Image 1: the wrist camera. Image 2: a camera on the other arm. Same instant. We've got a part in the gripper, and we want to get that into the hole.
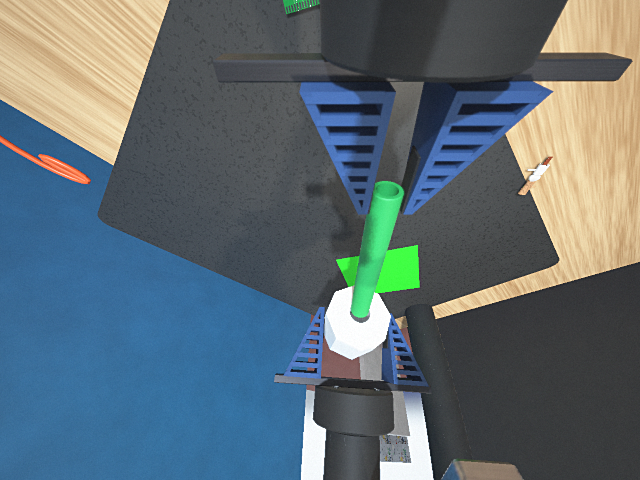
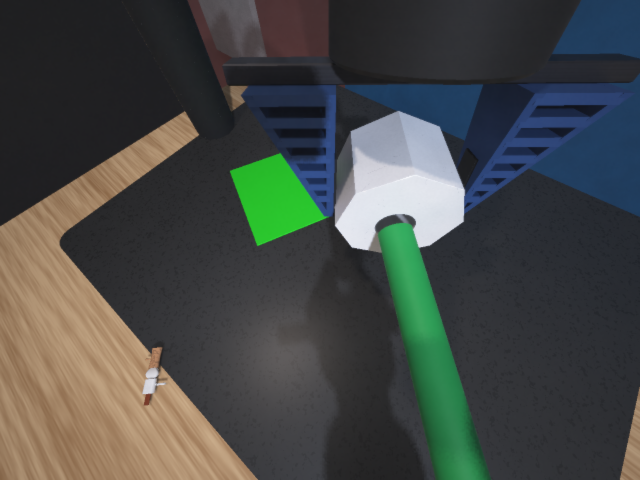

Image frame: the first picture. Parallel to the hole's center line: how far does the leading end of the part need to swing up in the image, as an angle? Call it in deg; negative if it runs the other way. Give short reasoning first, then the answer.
Leading end at (359, 309)
50 mm back along its center line: (367, 277)
If it were straight, that would be at (376, 283)
The difference has a component of 6.5 px up in the image
At about 1.23 px/mm, that's 6.5 / 1.23 = 5.3 mm
Its rear end leans asin(5.3 / 50) = 6° that way, so its leading end points down in the image
Answer: 6
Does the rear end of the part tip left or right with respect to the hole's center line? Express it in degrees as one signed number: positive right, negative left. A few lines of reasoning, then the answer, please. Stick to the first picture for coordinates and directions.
Leading end at (359, 309)
50 mm back along its center line: (367, 277)
If it were straight, that would be at (376, 283)
The difference has a component of 7.8 px left
At about 1.33 px/mm, that's 7.8 / 1.33 = 5.9 mm
Its rear end leans asin(5.9 / 50) = 7° that way, so its leading end points right
Answer: -7
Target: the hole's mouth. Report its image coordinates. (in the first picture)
(359, 312)
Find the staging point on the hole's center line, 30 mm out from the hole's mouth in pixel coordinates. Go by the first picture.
(368, 298)
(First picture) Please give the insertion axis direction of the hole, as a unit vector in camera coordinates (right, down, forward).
[-0.12, 0.58, 0.81]
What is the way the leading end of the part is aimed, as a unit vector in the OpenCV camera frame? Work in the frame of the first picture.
[0.00, 0.67, 0.75]
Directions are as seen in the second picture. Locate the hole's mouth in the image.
(394, 226)
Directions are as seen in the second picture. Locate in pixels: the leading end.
(394, 231)
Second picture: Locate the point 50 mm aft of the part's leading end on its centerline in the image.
(425, 343)
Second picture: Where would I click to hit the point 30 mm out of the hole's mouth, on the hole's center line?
(405, 286)
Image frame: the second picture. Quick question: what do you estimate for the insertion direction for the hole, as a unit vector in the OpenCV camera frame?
[0.01, -0.86, 0.51]
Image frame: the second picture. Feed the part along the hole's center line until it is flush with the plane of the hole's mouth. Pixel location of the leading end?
(394, 229)
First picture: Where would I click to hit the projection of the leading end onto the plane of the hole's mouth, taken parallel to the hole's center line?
(359, 309)
